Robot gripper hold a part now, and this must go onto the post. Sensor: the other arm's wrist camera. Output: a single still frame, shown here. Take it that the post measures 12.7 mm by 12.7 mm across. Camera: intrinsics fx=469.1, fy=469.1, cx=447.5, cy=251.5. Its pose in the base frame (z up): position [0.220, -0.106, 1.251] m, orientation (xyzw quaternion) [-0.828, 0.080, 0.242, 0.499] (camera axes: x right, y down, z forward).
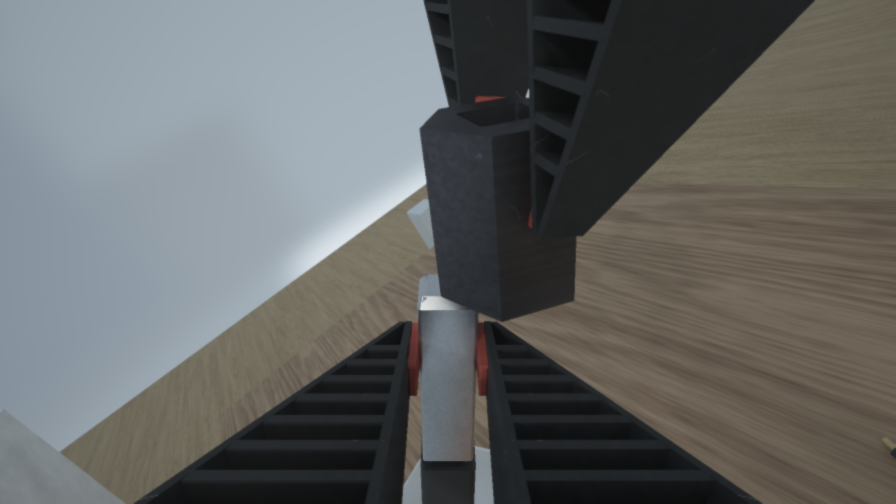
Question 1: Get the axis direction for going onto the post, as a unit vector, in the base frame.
[-0.48, -0.02, -0.88]

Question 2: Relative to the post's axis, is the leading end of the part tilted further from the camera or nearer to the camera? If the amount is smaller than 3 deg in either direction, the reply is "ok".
ok

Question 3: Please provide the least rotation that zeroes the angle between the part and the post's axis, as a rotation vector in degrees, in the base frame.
[-1, 6, 0]

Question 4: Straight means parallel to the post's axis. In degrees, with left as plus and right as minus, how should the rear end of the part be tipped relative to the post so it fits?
-6°

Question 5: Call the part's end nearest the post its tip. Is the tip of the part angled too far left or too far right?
Too far right

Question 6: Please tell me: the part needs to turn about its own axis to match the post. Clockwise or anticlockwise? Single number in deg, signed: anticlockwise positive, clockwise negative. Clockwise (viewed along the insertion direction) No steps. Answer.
-18

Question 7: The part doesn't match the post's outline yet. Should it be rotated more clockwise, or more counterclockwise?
It should be rotated more clockwise.

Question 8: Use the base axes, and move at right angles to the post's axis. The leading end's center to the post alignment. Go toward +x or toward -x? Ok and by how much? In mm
-x, 11.2 mm

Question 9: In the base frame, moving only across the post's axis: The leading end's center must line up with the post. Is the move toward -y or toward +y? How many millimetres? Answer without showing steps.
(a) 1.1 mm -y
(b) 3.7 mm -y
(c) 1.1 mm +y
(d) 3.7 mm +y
a
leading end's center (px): x=508, y=279
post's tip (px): x=447, y=285
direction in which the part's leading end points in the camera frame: [0.10, 0.88, 0.47]
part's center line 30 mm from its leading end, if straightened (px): x=519, y=138
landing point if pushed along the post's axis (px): x=508, y=285
